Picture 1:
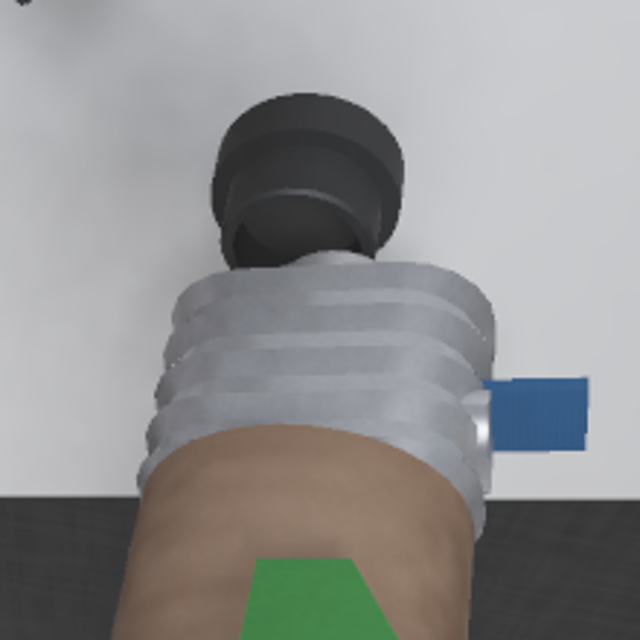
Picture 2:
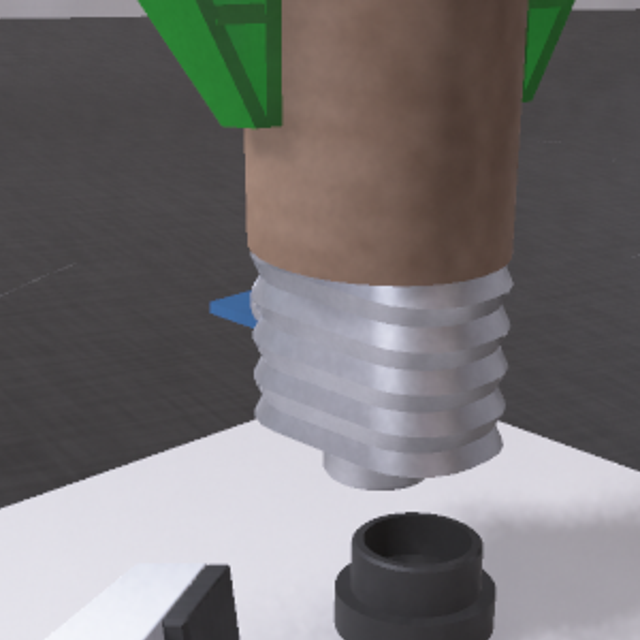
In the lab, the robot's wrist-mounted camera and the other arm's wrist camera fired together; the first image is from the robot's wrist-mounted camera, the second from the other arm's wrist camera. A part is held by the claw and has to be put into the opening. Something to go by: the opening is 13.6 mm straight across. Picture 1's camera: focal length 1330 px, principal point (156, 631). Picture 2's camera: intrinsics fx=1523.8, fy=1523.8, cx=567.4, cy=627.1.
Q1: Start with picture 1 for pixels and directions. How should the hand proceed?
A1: Shift the part 5 mm to the left and 3 mm further from the camera. Then guide it straight in.
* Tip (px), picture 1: (337, 297)
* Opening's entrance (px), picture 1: (296, 251)
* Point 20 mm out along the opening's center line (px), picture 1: (272, 401)
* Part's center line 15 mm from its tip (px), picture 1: (320, 415)
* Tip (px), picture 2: (377, 469)
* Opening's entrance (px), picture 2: (417, 539)
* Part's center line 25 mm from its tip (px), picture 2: (380, 269)
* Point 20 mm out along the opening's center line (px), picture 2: (424, 388)
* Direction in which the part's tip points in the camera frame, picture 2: [-0.08, 0.86, 0.50]
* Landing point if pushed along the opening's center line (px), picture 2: (375, 530)
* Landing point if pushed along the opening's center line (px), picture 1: (346, 235)
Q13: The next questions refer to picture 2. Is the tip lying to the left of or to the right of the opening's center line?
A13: Left
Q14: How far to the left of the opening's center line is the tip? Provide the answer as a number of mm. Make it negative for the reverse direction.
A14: 5
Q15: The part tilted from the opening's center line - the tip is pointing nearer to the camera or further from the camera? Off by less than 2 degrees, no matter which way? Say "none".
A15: none
